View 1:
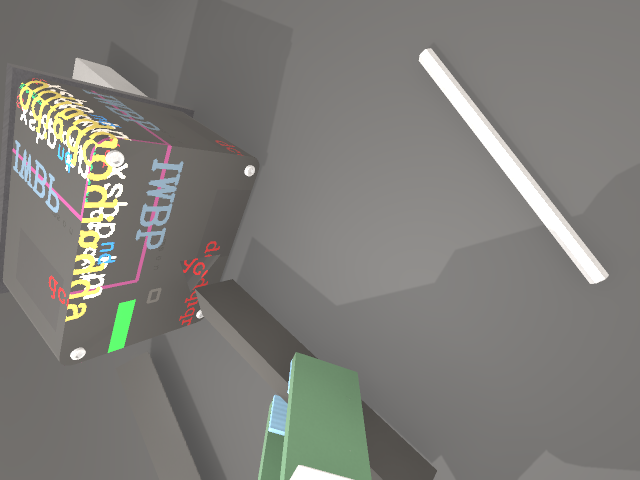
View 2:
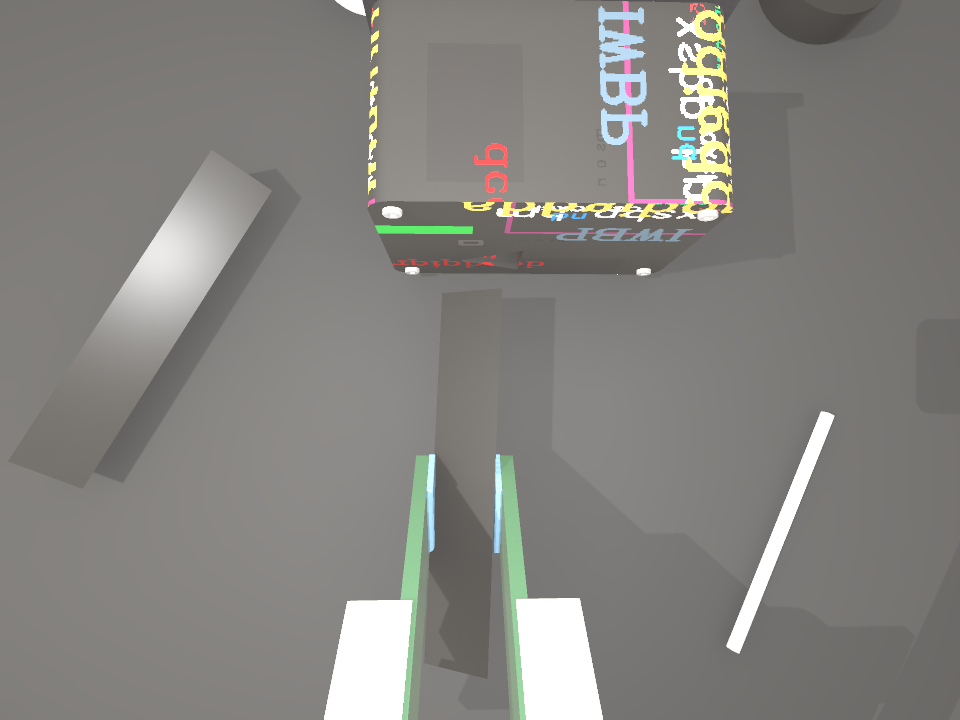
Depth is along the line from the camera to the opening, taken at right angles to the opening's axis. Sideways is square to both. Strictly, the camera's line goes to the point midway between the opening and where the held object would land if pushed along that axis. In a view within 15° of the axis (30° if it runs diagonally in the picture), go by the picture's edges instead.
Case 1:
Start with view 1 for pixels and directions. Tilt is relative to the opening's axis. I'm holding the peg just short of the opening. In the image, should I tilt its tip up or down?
Down
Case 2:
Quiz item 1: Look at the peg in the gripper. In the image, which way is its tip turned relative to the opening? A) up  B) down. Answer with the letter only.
A
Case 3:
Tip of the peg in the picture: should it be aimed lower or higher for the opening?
lower
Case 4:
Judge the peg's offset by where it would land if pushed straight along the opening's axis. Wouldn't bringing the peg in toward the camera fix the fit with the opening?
Yes
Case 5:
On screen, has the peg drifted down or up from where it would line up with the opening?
Down
